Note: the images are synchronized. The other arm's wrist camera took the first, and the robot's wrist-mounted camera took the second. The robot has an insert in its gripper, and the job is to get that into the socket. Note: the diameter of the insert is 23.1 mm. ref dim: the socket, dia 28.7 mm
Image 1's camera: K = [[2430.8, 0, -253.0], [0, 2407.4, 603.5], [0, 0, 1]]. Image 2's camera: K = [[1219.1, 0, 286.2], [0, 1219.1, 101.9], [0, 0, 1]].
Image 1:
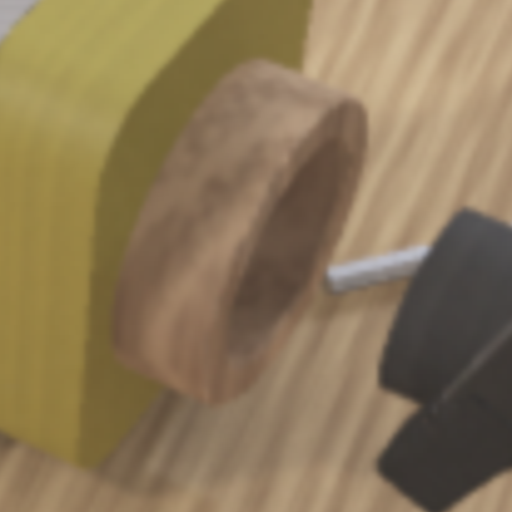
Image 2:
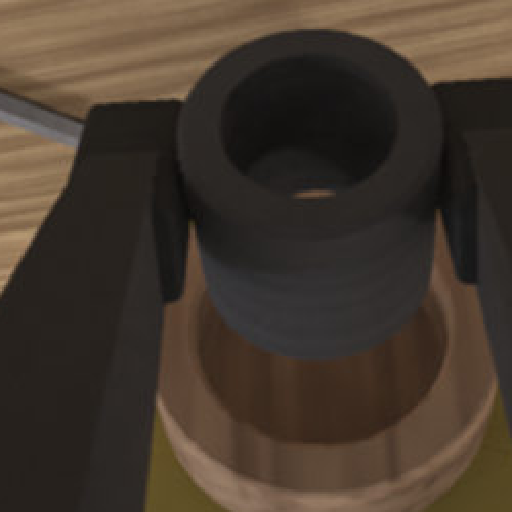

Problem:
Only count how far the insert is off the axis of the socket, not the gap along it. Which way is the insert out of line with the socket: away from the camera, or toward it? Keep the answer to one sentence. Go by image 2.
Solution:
It is out of line toward the camera.

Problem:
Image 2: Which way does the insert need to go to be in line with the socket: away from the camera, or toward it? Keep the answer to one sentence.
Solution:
It needs to go away from the camera.

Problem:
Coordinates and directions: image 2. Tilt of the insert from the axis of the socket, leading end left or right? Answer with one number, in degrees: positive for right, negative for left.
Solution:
0

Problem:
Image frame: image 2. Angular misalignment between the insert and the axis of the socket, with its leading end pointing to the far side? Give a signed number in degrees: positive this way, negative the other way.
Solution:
0
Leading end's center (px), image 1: (425, 299)
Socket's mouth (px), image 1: (288, 255)
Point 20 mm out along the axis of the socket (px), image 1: (441, 319)
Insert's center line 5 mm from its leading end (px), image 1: (464, 315)
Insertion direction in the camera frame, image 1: [-0.81, -0.44, 0.39]
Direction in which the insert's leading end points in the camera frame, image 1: [-0.81, -0.44, 0.39]
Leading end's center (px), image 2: (317, 255)
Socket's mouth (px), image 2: (321, 320)
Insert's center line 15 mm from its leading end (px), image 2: (311, 168)
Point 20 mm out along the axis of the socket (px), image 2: (315, 223)
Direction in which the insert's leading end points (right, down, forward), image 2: [0.05, 0.62, 0.78]
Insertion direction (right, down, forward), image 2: [0.05, 0.62, 0.78]
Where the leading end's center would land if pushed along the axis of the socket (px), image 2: (322, 337)
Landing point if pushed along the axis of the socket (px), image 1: (290, 242)

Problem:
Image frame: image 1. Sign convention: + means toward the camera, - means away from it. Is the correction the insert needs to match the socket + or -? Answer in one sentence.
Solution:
The correction is -.

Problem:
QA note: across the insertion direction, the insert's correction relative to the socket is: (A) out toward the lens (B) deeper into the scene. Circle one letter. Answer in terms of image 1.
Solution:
B
